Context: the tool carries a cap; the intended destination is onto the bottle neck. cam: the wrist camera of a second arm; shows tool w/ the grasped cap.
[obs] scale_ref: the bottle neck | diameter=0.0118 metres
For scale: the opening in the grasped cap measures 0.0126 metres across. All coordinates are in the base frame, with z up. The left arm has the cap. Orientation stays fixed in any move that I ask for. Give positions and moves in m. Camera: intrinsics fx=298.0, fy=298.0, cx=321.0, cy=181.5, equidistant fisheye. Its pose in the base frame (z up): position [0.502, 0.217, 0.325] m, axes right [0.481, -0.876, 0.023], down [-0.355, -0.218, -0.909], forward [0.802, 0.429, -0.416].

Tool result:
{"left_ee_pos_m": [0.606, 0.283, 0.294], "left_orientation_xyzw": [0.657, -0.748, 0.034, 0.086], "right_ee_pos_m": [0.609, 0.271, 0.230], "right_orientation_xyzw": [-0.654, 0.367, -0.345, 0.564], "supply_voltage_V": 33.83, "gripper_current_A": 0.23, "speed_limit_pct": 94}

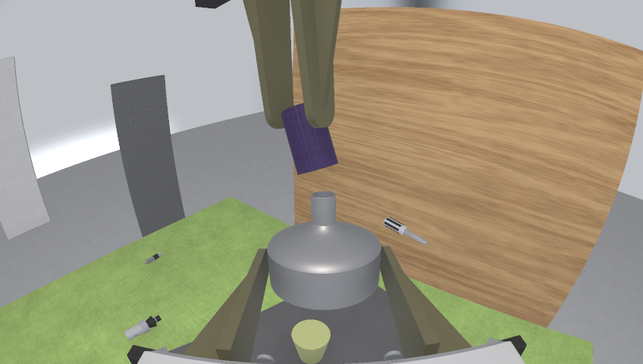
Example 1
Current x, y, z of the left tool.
[0.606, 0.283, 0.294]
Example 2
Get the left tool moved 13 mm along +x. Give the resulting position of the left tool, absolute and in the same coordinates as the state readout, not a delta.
[0.619, 0.283, 0.294]
